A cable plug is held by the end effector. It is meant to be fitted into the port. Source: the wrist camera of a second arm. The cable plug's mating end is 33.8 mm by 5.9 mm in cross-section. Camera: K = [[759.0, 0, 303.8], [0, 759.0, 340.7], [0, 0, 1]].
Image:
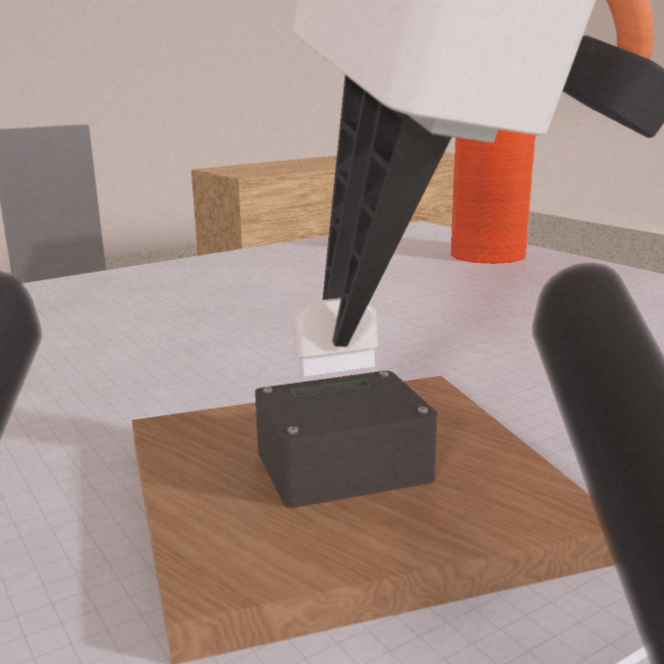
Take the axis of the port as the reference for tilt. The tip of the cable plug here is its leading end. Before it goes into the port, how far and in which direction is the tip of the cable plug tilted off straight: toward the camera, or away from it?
9° toward the camera
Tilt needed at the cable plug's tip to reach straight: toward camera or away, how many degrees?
Away, 9°
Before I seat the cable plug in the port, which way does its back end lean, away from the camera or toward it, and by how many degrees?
Away from the camera, by 9 degrees.
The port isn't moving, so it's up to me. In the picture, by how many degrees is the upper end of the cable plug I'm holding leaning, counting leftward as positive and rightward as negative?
3°
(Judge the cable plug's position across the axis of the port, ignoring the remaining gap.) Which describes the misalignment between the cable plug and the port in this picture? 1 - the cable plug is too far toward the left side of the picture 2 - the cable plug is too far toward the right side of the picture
2
